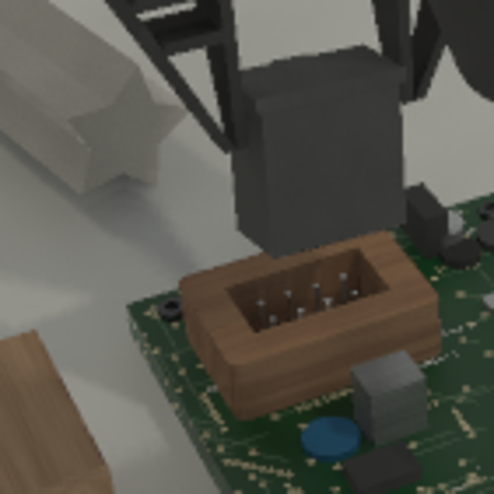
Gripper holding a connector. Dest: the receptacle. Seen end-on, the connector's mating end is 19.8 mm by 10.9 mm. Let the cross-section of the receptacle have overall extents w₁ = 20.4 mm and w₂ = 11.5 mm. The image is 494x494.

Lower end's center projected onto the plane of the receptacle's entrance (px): (329, 304)
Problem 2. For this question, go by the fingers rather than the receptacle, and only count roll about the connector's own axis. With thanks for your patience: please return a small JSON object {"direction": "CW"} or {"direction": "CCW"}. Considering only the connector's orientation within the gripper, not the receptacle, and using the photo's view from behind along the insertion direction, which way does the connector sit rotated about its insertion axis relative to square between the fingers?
{"direction": "CCW"}
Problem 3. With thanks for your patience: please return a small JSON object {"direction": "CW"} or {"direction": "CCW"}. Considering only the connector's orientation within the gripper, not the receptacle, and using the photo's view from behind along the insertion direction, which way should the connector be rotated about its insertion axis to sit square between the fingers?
{"direction": "CW"}
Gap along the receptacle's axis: 13.0 mm
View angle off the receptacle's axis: 53 degrees
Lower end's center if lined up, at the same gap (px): (300, 213)
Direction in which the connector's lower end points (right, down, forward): [0.01, 0.90, 0.43]
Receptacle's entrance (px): (307, 288)
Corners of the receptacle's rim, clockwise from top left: (224, 287), (357, 247), (390, 289), (254, 333)
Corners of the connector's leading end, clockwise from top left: (237, 232), (367, 199), (406, 225), (273, 261)
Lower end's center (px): (322, 228)
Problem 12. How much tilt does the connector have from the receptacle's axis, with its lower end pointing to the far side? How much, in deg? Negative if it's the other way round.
-11
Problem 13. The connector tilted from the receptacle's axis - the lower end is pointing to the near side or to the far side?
Near side
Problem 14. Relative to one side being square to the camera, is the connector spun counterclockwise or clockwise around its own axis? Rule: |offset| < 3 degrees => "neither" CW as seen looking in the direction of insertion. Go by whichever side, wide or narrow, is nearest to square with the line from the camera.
Counterclockwise
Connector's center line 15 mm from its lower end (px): (315, 123)
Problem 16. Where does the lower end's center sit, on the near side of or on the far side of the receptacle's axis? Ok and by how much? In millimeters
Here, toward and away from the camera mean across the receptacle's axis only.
4.1 mm to the near side
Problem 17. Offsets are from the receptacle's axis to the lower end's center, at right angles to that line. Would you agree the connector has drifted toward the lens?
Yes
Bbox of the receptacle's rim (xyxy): [224, 247, 390, 333]
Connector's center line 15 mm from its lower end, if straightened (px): (313, 134)
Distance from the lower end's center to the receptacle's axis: 4.9 mm
